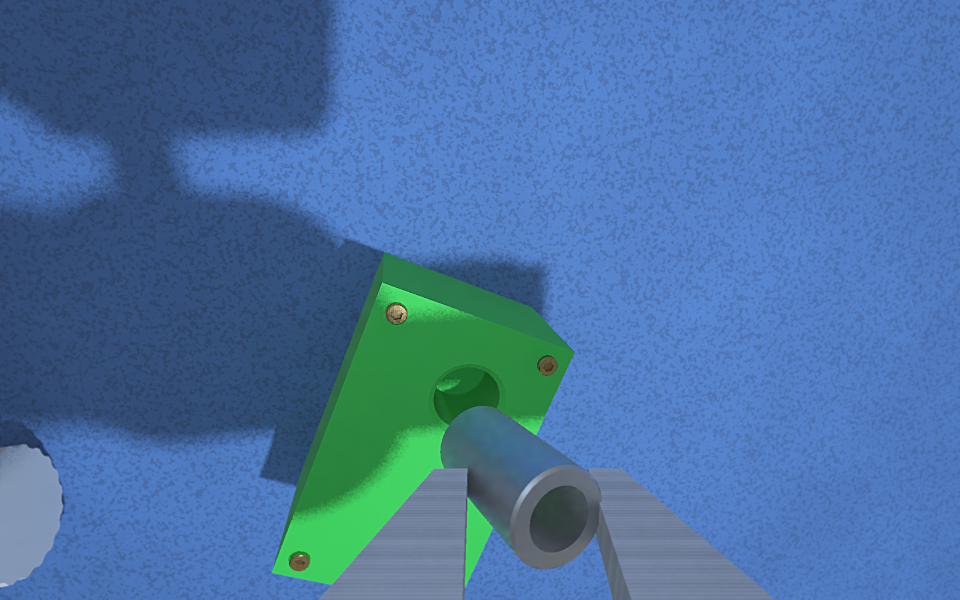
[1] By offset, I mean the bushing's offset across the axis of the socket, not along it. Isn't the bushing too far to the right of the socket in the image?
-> No
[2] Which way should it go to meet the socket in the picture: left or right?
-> Right
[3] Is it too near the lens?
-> Yes
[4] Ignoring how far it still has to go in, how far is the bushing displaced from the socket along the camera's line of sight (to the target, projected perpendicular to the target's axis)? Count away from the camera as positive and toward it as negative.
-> -1.6 mm
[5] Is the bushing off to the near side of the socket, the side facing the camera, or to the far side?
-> near
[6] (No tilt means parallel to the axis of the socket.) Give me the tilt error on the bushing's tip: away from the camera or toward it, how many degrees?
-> Away from the camera, 3°
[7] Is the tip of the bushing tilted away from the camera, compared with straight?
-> Yes
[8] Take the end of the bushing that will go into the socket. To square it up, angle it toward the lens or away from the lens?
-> Toward the lens
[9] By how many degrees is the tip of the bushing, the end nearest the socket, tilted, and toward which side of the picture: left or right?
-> 16° to the left
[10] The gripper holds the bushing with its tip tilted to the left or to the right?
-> The tip is tilted to the left.
